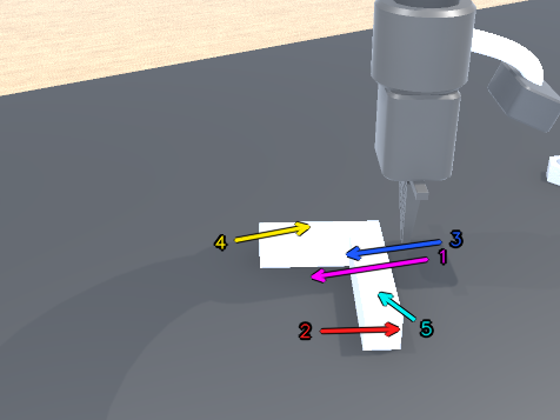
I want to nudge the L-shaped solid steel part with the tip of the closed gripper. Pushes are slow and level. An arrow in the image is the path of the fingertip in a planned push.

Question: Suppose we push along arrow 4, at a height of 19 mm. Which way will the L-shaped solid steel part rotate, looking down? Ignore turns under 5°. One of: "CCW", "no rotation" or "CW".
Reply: CW
